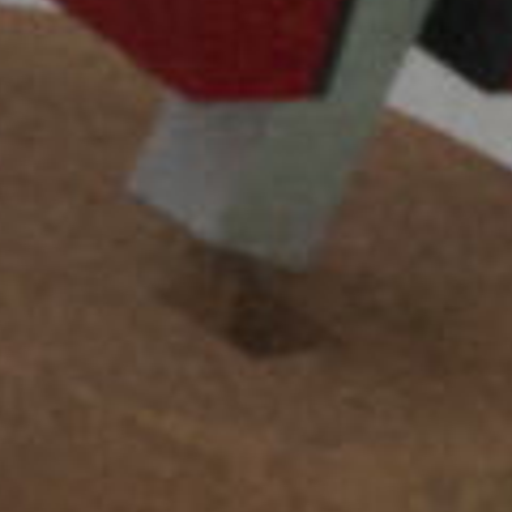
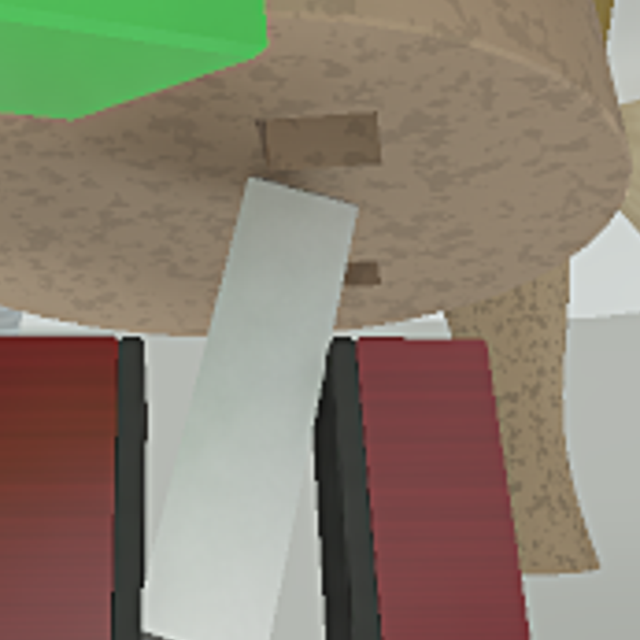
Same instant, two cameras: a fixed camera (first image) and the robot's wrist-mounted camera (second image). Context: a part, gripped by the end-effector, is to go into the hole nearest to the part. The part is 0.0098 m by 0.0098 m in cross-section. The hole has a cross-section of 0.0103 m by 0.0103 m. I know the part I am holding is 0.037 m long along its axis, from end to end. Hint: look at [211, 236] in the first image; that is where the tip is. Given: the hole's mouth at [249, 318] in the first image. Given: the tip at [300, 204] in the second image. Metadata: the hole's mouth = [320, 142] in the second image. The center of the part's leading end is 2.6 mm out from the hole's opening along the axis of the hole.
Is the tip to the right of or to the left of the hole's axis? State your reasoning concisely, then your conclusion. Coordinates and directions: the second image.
Tip at [300, 204], hole at [320, 142]
Gap along the axis ≈ 2.6 mm
Pushed straight in, it lands at [298, 178]
Its miss has a component of 24.3 px left
Scale that way ≈ 11.18 px/mm
Offset = 24.3 / 11.18 = 2.2 mm
Final answer: Left
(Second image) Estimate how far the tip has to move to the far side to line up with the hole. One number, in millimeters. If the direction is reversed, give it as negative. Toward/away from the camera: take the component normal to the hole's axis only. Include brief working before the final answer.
The second image: tip at [300, 204], hole at [320, 142]
The first image: tip at [211, 236], hole at [249, 318]
Let g be the gap along the axis, d the offset away from the second image's camera, and s the offset to the right in the second image
s ≈ -2.2 mm
In the second image it looks 5.4 mm out along the axis: 0.9 g + 0.43 d = 5.4
In the first image it looks -4.2 mm across the axis (right is positive): -0.78 d - 0.63 s = -4.2
Solving: g = 2.6 mm, d = 7.2 mm
Final answer: -7.2
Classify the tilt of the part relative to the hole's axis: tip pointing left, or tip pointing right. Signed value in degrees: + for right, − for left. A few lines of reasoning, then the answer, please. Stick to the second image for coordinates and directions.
Tip at [300, 204]
30 mm back along its center line: [217, 566]
If it were straight, that would be at [325, 579]
The difference has a component of 108.0 px left
At about 12.91 px/mm, that's 108.0 / 12.91 = 8.4 mm
Its back end leans asin(8.4 / 30) = 16° that way, so its tip points right
Final answer: +16
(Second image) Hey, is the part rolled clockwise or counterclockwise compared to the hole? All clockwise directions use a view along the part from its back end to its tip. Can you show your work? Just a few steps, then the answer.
Across its tip, its midline runs from [253, 192] to [348, 218]
Matched to the hole, that would run from [253, 195] to [348, 215]
So it's rolled about 10° clockwise
Final answer: Clockwise
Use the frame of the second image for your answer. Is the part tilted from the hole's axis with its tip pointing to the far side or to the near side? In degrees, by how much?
Near side, 3 degrees
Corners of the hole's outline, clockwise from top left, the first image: [148, 294], [244, 277], [350, 342], [255, 361]
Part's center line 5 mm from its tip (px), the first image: [241, 172]
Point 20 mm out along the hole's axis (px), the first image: [329, 57]
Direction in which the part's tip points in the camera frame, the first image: [-0.43, 0.90, 0.11]
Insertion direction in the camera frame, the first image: [-0.29, 0.89, 0.36]
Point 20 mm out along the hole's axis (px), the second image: [338, 379]
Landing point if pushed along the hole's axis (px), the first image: [201, 269]
